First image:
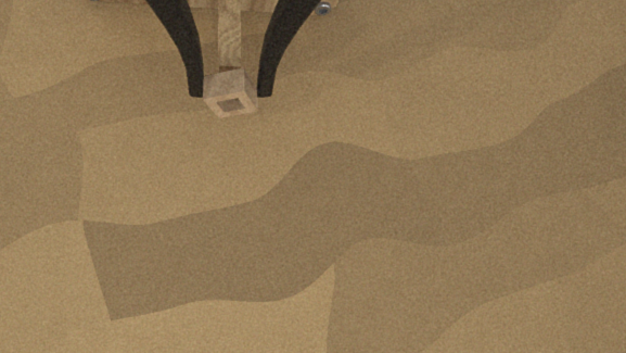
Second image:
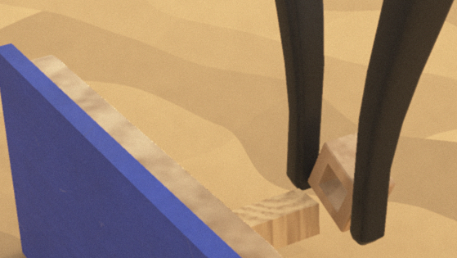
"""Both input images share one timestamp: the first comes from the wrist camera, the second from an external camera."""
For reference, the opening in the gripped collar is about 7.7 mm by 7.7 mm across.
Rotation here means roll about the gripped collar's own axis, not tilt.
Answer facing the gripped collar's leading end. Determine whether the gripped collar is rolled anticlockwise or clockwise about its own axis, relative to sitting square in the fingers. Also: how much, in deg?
Clockwise, 22°
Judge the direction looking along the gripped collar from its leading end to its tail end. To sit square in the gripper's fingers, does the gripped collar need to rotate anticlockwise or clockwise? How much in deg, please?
Anticlockwise, 22°
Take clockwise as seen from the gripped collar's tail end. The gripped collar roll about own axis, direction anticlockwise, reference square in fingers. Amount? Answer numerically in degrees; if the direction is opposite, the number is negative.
22
